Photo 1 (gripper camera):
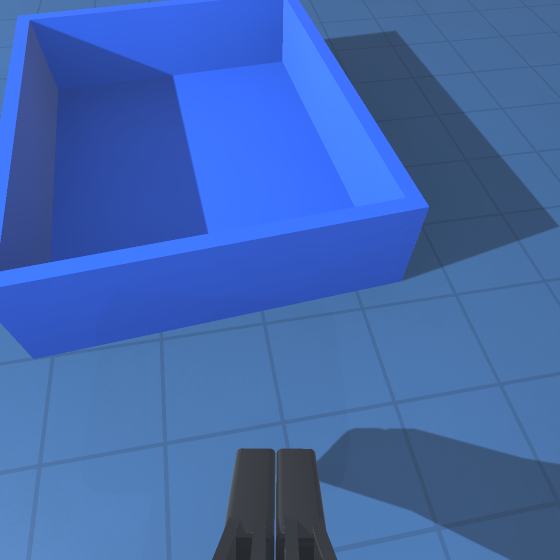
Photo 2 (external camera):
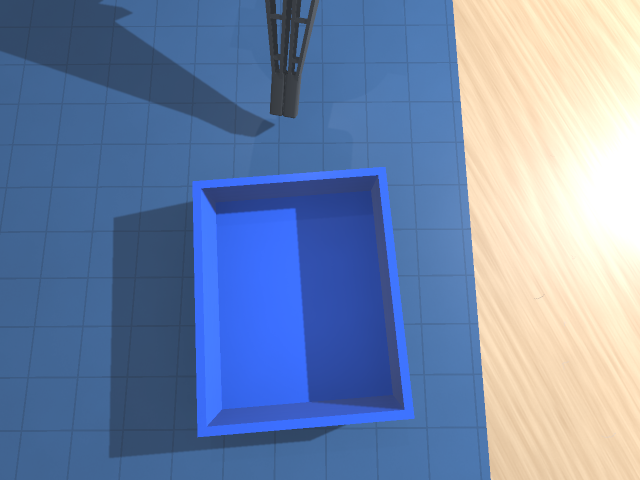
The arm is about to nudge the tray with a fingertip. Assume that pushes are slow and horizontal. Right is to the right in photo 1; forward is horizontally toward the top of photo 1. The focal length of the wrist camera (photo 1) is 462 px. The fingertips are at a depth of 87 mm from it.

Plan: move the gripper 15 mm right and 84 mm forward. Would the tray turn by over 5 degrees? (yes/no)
yes

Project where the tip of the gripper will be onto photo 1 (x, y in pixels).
(328, 172)

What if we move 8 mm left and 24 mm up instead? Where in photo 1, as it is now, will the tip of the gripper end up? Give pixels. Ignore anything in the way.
(218, 425)
